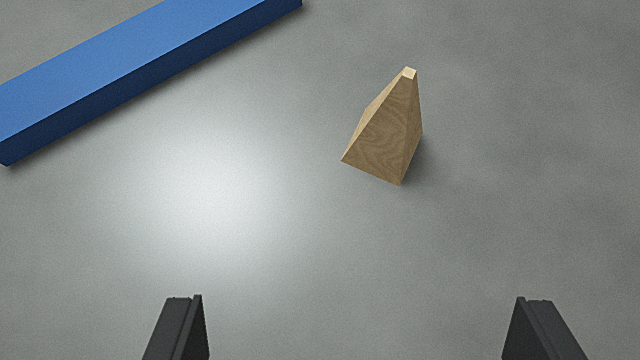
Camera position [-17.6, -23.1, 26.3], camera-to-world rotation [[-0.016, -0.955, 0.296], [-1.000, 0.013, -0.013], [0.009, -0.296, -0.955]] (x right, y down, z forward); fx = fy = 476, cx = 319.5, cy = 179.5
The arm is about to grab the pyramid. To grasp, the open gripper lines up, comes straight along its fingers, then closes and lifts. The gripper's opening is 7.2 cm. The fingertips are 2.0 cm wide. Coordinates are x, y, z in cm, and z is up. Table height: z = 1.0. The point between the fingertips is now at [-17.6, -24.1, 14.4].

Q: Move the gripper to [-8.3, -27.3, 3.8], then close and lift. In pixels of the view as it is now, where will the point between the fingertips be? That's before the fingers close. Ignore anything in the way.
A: [395, 133]

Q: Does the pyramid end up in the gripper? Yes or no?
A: Yes

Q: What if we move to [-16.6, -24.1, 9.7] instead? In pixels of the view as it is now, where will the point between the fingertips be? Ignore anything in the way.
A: [344, 294]

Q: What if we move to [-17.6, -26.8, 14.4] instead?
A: [470, 324]

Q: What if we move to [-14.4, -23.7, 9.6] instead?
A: [329, 232]

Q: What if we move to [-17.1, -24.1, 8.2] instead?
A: [342, 312]

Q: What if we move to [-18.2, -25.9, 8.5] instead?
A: [393, 341]
